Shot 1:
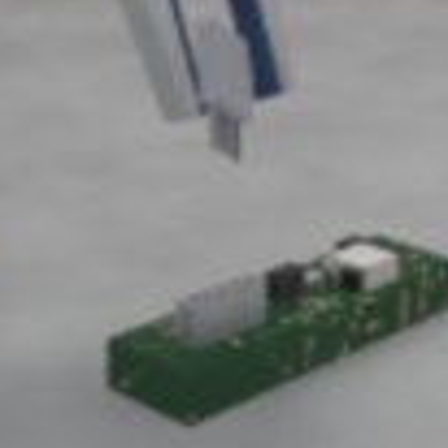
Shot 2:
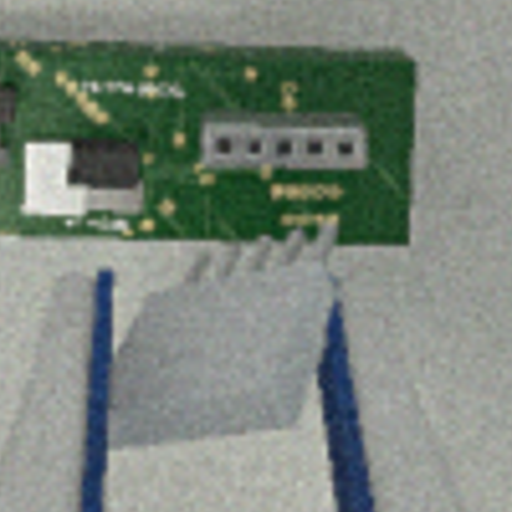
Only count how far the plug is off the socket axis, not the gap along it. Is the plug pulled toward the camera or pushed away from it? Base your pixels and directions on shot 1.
pushed
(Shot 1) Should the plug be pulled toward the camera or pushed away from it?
pulled
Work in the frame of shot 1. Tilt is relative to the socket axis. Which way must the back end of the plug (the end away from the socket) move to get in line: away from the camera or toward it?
Toward it
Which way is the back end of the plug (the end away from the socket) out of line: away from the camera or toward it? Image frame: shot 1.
Away from the camera
